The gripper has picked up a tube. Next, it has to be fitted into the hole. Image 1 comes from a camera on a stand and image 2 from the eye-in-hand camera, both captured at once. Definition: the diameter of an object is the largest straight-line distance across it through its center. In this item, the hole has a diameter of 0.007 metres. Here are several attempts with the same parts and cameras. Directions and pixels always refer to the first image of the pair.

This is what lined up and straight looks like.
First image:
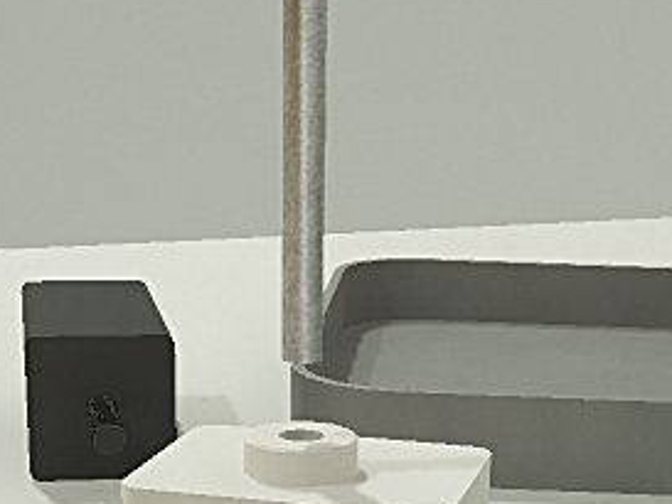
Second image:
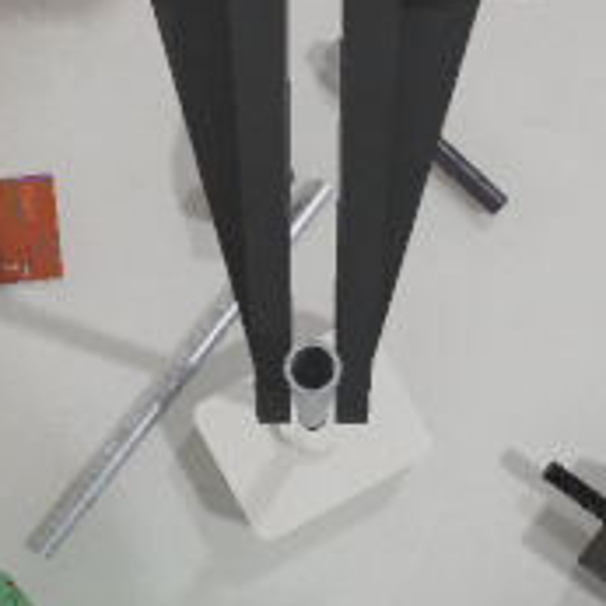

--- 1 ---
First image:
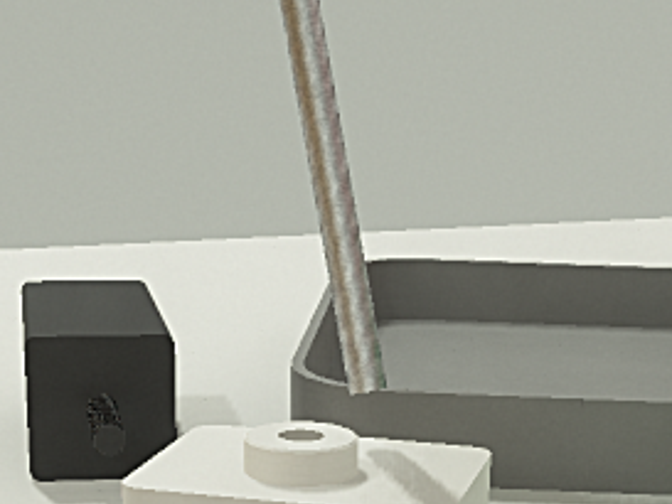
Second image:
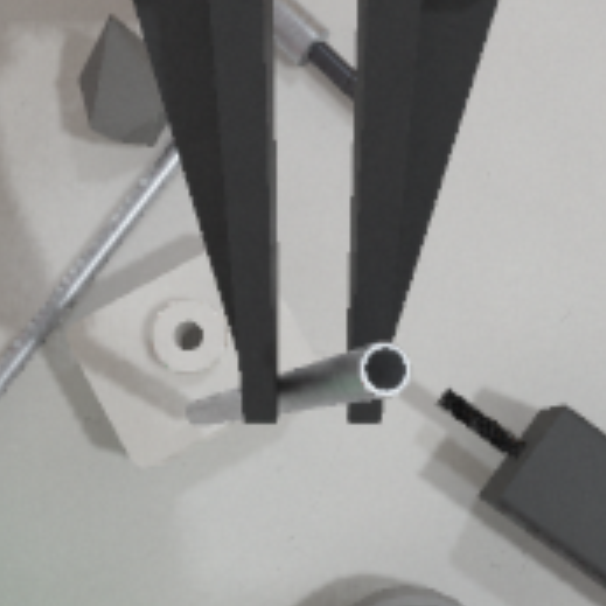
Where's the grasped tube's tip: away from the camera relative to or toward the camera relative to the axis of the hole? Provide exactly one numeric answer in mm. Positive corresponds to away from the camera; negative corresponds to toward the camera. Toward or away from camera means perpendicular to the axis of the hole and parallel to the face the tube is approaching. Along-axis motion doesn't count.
15.2
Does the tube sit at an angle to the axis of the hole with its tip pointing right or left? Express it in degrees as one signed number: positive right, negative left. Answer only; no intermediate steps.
11
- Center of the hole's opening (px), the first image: (301, 435)

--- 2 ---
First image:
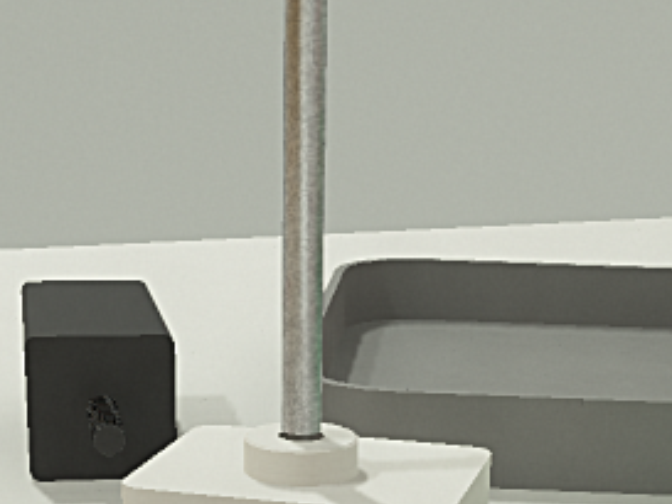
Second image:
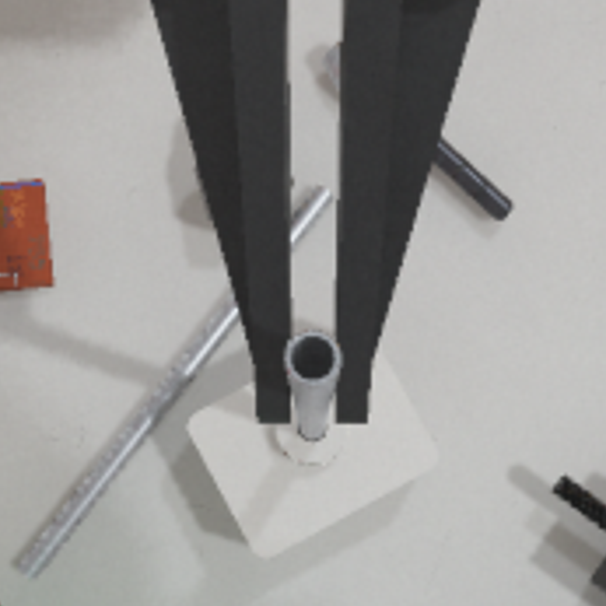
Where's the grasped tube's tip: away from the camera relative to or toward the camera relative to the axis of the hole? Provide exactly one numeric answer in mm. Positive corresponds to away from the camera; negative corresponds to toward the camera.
-0.1
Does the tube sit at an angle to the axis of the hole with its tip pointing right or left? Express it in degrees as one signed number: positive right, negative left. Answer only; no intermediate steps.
0
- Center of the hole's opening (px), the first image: (301, 435)

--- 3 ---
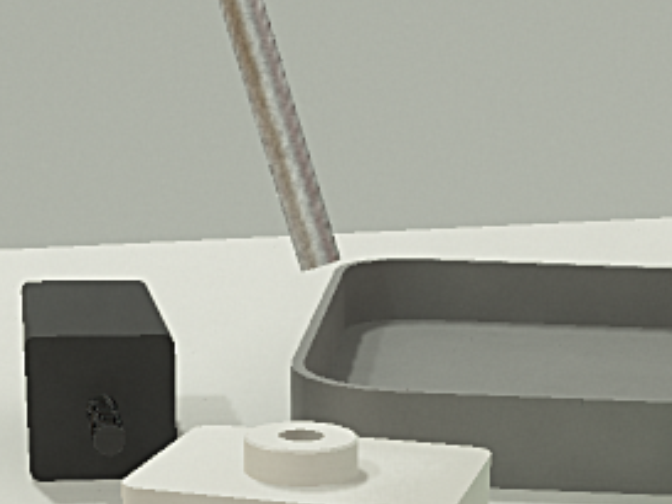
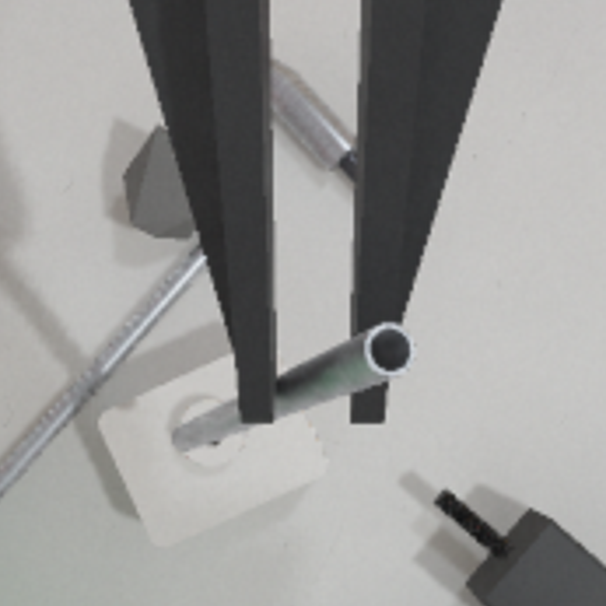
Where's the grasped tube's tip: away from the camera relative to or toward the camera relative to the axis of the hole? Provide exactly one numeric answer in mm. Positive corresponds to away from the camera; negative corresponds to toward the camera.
-2.0
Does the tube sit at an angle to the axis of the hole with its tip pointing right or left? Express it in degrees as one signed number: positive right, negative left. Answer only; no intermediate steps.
18
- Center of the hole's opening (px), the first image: (301, 435)
